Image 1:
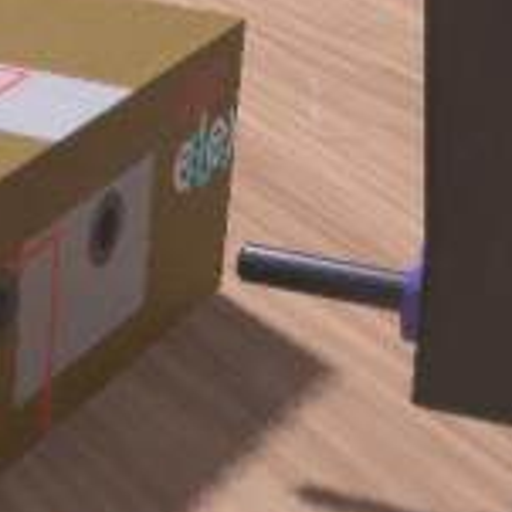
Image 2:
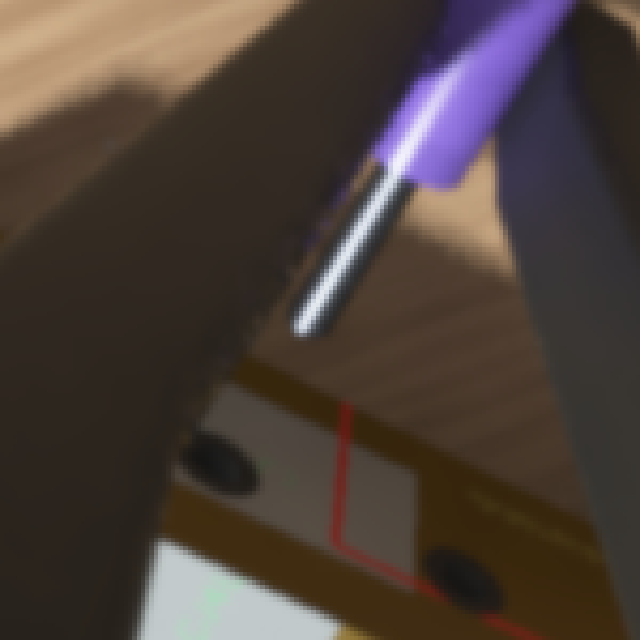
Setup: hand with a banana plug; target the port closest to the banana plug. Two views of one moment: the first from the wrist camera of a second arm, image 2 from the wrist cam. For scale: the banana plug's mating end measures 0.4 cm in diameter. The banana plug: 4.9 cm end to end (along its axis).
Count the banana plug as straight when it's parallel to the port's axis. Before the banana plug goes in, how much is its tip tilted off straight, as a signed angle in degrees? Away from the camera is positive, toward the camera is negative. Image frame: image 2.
+2°
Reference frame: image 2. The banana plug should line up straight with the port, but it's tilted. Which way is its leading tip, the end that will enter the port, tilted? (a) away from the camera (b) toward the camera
a
